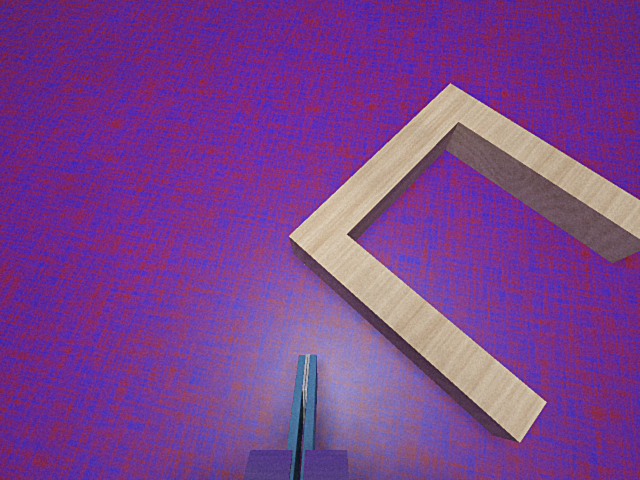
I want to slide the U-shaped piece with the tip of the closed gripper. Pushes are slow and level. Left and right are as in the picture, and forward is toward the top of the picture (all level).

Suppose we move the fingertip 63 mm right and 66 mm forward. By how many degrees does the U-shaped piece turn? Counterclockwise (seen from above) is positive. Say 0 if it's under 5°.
0
